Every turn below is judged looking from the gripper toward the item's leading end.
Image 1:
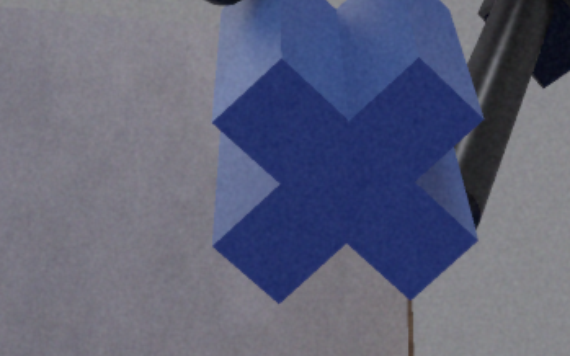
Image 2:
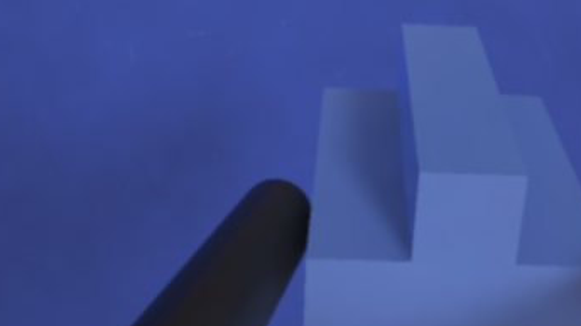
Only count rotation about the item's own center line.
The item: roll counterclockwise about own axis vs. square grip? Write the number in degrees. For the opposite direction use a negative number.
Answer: -3
